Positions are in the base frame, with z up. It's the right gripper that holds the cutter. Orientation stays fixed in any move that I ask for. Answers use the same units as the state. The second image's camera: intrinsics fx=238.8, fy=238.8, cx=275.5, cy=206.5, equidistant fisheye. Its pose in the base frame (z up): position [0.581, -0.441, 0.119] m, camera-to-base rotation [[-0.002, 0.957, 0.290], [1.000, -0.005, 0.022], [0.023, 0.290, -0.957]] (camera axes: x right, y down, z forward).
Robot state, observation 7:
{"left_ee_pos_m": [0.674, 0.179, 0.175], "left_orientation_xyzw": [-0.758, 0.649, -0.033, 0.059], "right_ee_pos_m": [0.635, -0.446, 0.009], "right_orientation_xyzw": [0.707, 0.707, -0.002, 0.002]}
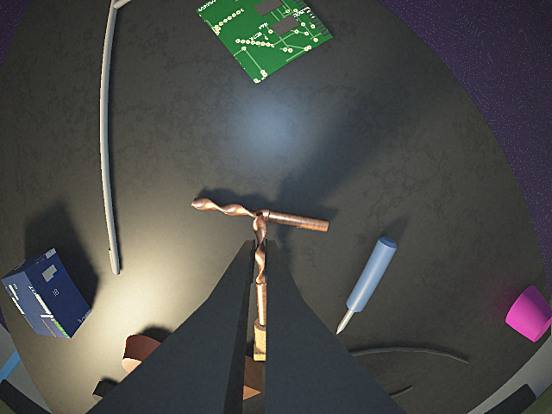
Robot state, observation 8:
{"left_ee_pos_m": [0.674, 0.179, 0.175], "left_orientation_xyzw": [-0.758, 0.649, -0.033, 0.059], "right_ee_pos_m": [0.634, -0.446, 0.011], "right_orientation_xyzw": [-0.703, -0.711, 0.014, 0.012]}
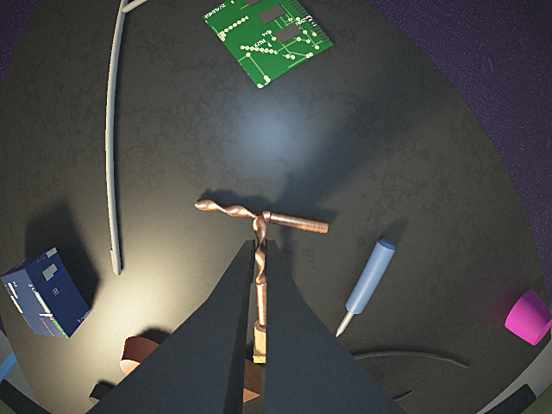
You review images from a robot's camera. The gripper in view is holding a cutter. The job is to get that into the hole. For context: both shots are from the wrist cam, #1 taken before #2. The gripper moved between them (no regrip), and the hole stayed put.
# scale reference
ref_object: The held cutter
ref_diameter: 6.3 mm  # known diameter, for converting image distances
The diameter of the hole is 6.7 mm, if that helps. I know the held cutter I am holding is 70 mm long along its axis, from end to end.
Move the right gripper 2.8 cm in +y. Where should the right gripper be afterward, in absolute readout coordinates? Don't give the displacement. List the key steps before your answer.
Now at [0.634, -0.446, 0.011]
Move by [0.000, 0.028, 0.000]
x: 0.634 + 0.000 = 0.634
y: -0.446 + 0.028 = -0.418
z: 0.011 + 0.000 = 0.011
Final answer: [0.634, -0.418, 0.011]
